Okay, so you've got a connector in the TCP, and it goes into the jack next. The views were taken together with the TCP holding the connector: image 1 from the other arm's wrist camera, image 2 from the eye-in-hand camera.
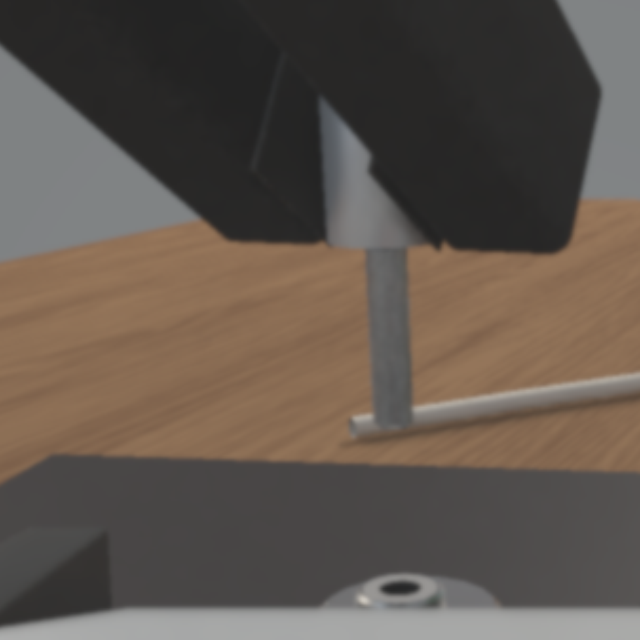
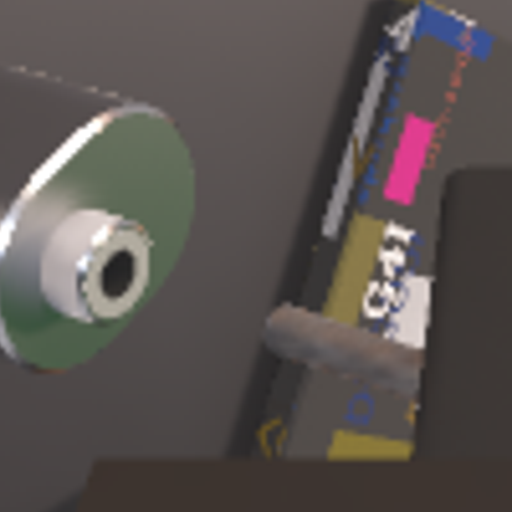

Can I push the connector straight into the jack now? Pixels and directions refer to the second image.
Yes. It's lined up and straight, so push it straight in.
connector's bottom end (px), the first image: (393, 426)
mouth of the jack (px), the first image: (400, 588)
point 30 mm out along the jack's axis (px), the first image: (387, 295)
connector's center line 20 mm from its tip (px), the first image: (384, 219)
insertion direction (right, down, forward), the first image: [0.02, 0.95, 0.32]
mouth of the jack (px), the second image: (117, 274)
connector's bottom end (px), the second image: (275, 327)
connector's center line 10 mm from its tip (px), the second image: (374, 360)
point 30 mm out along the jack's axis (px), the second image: (403, 371)
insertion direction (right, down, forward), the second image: [-0.84, -0.19, 0.52]
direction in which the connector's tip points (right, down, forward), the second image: [-0.84, -0.19, 0.51]
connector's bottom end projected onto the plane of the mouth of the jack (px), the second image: (118, 273)
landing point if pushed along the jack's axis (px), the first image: (400, 588)
